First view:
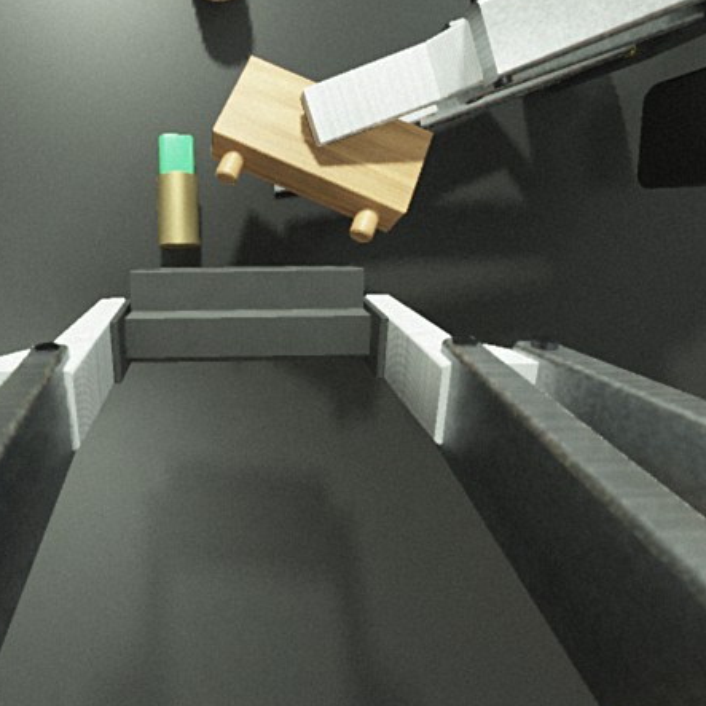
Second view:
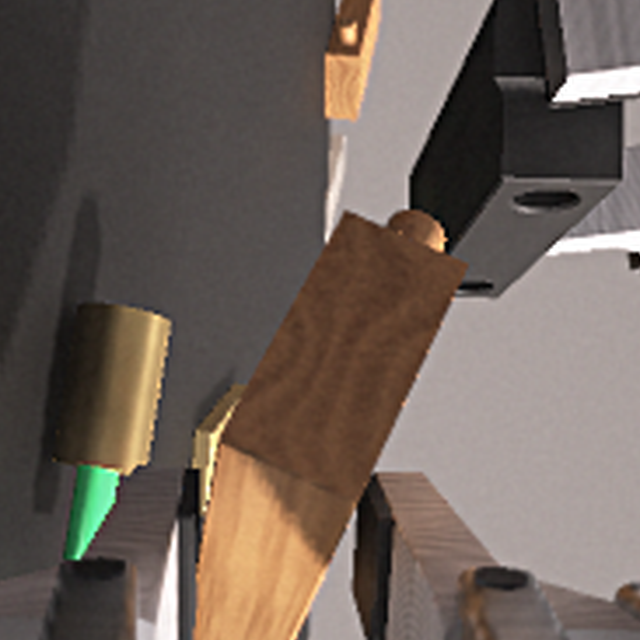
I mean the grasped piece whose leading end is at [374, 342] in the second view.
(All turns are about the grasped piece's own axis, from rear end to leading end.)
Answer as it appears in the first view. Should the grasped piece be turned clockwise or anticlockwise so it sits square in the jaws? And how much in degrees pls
clockwise, 6 degrees

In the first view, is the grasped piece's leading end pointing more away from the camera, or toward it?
toward
